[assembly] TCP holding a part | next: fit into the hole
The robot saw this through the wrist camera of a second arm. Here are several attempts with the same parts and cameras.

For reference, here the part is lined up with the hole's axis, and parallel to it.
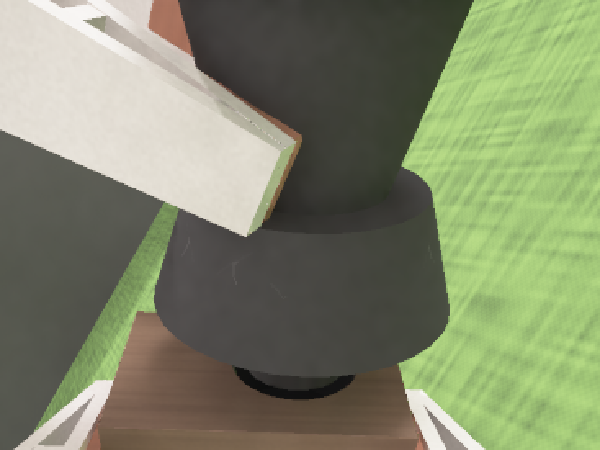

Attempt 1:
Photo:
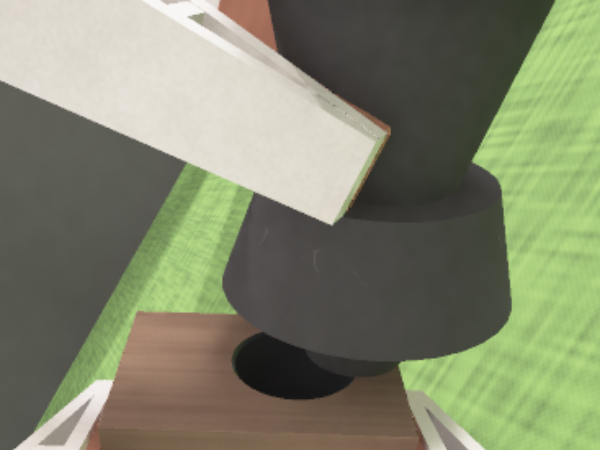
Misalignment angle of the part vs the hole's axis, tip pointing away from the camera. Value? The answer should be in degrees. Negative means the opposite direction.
0

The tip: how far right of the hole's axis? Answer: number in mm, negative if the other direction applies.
10.0

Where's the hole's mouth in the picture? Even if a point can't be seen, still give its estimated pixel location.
(294,361)

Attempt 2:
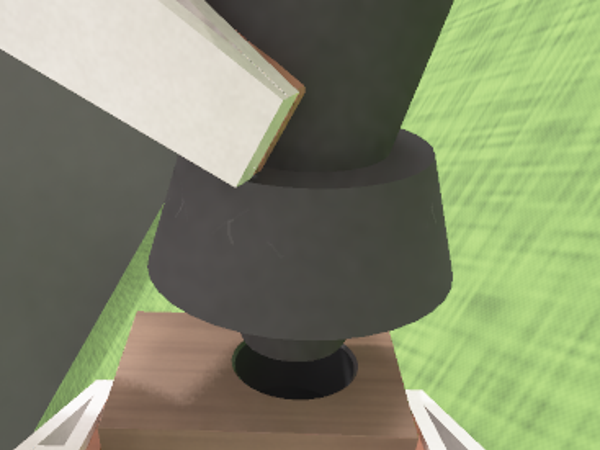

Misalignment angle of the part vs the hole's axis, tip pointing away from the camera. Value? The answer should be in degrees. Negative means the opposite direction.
0

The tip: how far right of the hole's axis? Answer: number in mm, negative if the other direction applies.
-0.6

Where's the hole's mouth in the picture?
(294,361)

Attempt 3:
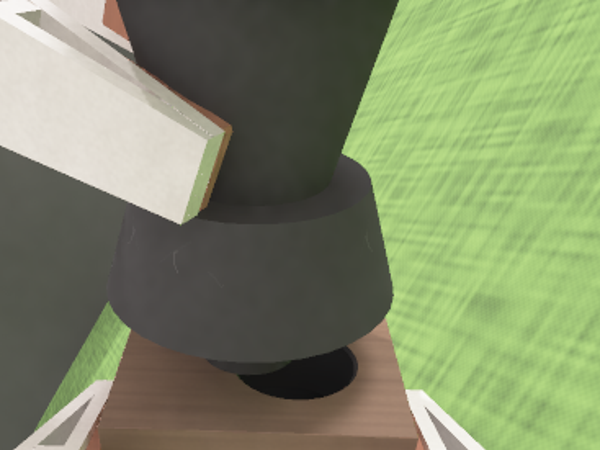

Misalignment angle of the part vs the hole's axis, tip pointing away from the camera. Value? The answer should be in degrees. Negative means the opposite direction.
2

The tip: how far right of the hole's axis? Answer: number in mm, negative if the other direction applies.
-8.2

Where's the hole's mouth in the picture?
(294,361)

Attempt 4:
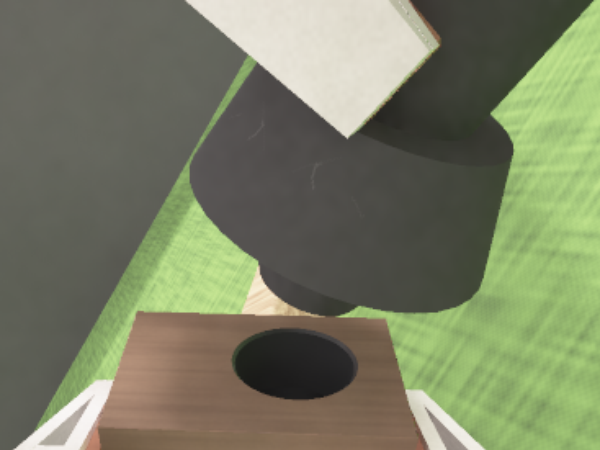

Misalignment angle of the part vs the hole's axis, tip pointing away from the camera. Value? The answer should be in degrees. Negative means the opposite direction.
6

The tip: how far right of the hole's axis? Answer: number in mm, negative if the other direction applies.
1.4

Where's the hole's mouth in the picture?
(294,361)
